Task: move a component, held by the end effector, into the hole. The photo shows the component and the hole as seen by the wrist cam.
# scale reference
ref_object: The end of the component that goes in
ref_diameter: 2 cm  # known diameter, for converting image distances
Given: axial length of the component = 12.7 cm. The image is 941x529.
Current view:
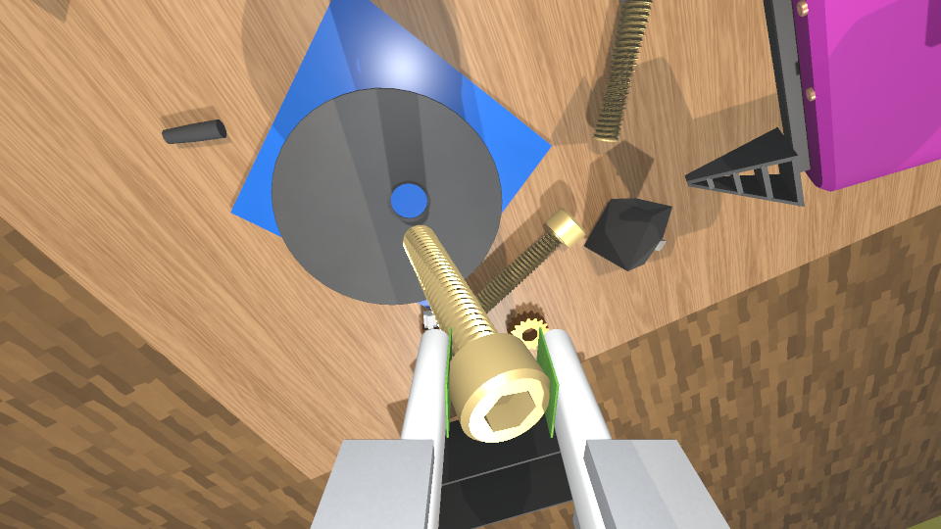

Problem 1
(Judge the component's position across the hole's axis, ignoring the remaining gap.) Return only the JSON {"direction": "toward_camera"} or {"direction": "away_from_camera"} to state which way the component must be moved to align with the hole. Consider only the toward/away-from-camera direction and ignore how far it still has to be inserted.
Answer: {"direction": "toward_camera"}
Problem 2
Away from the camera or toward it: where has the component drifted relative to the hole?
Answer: Away from it
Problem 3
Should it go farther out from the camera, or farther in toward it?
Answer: Farther in toward the camera, 19 mm.
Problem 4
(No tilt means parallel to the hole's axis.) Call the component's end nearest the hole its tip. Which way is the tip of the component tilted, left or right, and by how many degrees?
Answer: Left, 10 degrees
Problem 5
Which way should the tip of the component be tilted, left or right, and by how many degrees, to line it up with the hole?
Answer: Right, 10 degrees
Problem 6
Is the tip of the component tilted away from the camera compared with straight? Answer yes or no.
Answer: no
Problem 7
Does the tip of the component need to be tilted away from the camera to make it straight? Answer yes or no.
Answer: yes
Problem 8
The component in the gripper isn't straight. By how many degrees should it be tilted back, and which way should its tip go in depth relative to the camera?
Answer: 2°, tip away from the camera
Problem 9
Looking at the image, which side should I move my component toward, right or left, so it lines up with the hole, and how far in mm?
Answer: Left, 4 mm
